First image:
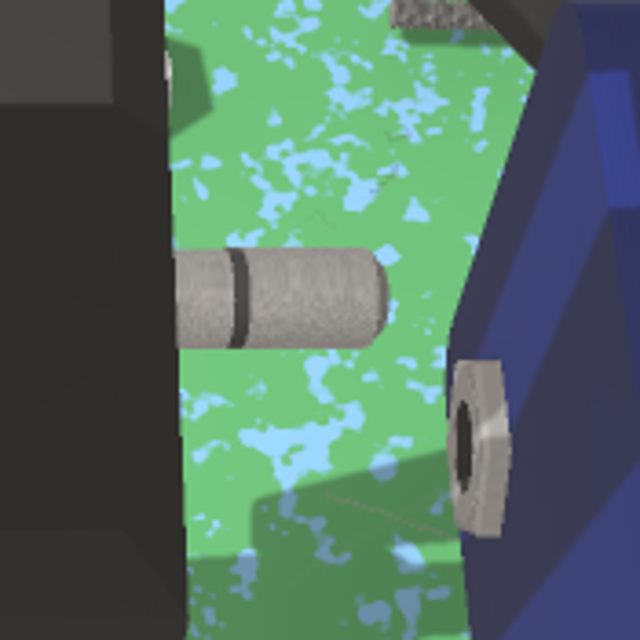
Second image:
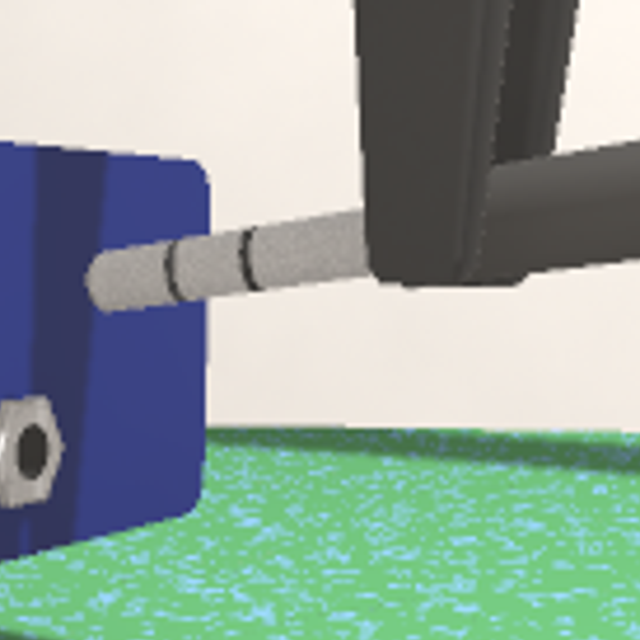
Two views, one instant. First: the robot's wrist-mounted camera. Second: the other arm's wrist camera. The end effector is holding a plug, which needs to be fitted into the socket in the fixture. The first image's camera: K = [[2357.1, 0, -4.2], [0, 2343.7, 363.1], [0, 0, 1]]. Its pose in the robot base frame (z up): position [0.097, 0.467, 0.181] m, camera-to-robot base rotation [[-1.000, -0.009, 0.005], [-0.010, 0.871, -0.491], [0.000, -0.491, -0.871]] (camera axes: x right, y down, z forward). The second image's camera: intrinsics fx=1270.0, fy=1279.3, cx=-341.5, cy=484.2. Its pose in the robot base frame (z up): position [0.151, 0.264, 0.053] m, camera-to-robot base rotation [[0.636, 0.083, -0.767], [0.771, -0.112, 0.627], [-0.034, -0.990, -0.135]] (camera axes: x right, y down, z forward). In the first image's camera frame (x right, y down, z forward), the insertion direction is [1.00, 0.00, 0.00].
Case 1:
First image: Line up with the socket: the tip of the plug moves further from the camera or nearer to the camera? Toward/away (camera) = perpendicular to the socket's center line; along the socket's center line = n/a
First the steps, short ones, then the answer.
The first image: tip at (379, 297), socket at (463, 446)
The second image: tip at (96, 283), socket at (32, 452)
Let g be the gap along the axis, d the offset away from the first image's camera, and s the offset downward in the first image
s ≈ -9.9 mm
In the first image it looks 5.1 mm out along the axis: 0.98 g + 0.19 d + 0.01 s = 5.1
In the second image it looks -18.7 mm across the axis (down is positive): 0.93 d + 0.36 s = -18.7
Solving: g = 8.5 mm, d = -16.3 mm
=> further
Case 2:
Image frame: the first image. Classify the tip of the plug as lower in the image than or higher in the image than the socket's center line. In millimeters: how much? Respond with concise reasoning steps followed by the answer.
Tip at (379, 297), socket at (463, 446)
Gap along the axis ≈ 8.5 mm
Pushed straight in, it lands at (514, 297)
Its miss has a component of 148.4 px toward the top of the picture
Scale that way ≈ 14.99 px/mm
Offset = 148.4 / 14.99 = 9.9 mm
=> 9.9 mm higher
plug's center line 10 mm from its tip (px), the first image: (223, 298)
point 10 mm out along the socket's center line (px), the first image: (320, 446)
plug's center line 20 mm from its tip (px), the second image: (289, 254)
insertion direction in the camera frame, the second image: [-0.64, -0.08, 0.76]
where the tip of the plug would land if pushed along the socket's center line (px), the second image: (29, 286)
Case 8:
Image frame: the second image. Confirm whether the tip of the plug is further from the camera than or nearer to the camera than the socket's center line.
nearer
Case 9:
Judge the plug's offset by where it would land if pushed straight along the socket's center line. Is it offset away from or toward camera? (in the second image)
Toward
